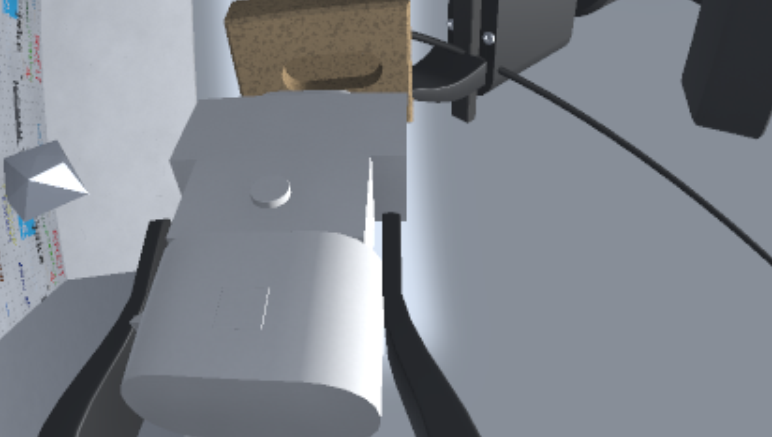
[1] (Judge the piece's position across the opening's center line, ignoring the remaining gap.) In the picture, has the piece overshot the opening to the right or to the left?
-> It has overshot to the left.
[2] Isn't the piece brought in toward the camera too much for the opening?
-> Yes
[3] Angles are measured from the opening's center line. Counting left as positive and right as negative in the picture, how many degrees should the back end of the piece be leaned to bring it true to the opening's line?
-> -5.5°
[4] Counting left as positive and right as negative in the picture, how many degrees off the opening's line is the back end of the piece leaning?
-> 5.5°
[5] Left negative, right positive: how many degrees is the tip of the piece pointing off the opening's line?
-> 5.5°
